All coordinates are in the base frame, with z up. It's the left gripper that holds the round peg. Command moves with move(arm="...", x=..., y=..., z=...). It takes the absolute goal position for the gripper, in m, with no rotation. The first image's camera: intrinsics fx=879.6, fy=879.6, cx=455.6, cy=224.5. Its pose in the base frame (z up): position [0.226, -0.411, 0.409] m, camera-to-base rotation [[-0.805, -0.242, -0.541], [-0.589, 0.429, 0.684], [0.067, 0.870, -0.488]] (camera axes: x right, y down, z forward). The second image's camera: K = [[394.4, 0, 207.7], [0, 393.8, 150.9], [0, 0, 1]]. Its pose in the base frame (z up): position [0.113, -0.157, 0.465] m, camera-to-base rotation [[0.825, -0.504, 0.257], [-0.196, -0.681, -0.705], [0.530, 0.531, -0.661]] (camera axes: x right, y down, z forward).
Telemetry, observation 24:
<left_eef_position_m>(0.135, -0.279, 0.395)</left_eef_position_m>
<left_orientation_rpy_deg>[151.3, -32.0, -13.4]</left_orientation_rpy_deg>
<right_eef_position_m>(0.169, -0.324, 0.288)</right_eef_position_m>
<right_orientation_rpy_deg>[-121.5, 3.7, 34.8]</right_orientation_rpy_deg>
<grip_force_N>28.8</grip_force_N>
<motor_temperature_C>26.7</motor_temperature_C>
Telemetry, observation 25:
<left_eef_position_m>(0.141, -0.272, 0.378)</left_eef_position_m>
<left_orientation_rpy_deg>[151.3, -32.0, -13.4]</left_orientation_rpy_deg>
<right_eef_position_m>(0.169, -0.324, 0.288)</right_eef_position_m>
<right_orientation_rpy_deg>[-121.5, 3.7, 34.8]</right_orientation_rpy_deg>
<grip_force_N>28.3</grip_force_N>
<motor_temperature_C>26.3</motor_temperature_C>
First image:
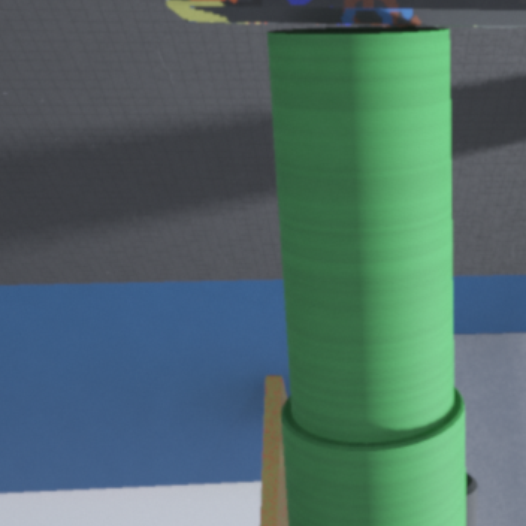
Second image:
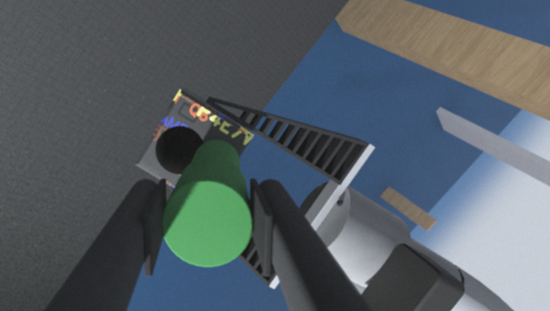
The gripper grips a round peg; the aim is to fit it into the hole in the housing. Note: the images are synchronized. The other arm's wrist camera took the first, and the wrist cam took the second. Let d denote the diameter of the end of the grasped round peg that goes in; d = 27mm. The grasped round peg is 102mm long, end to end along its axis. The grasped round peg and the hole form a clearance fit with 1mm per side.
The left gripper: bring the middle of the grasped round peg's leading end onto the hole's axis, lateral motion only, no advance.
move(arm="left", x=0.127, y=-0.262, z=0.364)
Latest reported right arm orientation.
[-121.5, 3.7, 34.8]
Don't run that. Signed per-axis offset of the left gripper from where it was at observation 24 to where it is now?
(0.006, 0.007, -0.017)
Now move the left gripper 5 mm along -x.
move(arm="left", x=0.136, y=-0.272, z=0.378)
